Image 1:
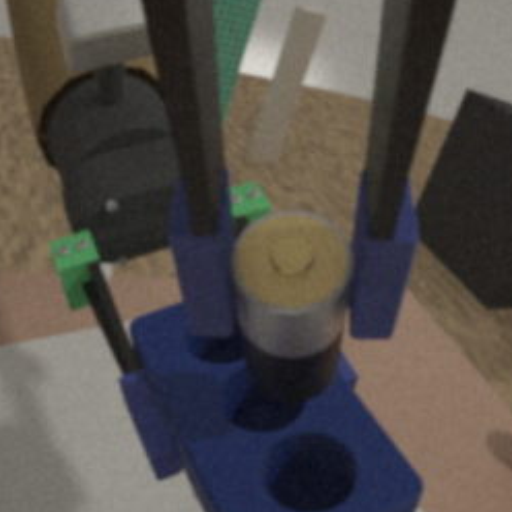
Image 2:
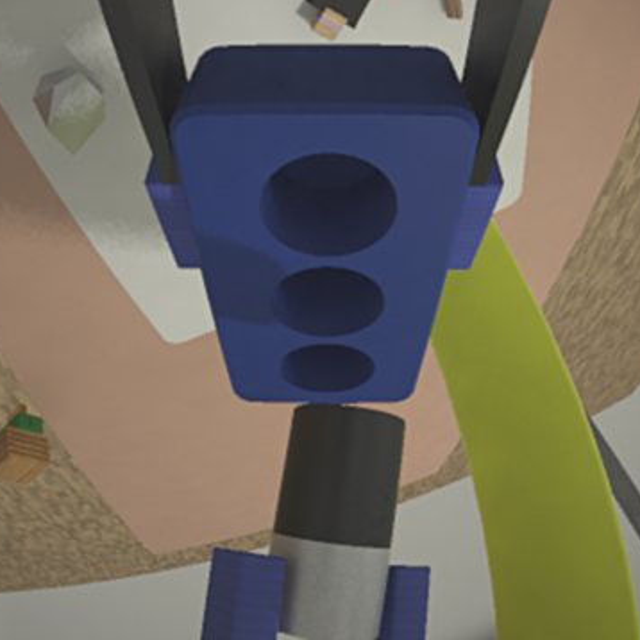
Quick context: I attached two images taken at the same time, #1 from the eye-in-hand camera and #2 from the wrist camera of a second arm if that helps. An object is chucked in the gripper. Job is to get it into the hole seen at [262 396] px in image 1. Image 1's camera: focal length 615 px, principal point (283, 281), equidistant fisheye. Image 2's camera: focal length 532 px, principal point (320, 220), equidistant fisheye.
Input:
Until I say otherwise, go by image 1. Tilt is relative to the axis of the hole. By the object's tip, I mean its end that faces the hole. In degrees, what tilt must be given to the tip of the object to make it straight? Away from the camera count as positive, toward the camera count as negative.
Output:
-16.6°

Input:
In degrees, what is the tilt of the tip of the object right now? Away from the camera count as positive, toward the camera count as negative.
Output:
+16.6°

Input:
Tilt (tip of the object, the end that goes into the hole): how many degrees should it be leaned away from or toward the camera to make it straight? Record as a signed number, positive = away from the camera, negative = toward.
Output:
-16.6°

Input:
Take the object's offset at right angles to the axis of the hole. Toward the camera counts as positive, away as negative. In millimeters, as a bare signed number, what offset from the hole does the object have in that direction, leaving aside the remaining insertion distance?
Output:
6.8

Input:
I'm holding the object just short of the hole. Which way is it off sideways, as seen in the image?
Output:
Right.

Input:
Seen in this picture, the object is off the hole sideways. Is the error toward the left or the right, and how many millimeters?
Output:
Toward the right, 9.1 mm
